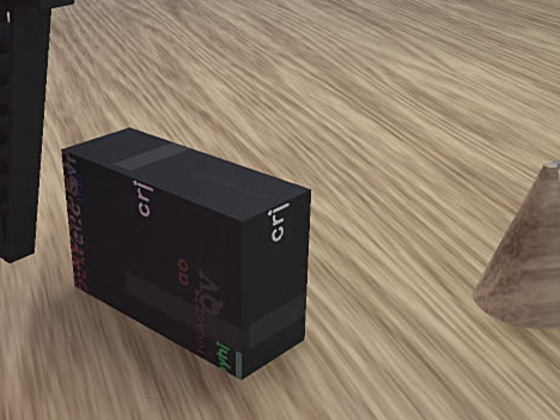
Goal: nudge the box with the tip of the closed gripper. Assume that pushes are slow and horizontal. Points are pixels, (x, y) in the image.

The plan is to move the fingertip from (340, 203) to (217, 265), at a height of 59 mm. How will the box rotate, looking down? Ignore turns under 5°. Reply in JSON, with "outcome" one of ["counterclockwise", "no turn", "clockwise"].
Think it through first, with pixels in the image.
In the image, it goes mostly left.
The center of mass is at (180, 242). Projected to the push's height, it's at (179, 198).
The push's line passes below the center of mass.
Pushing left, below the center of mass, turns it clockwise.
Answer: {"outcome": "clockwise"}
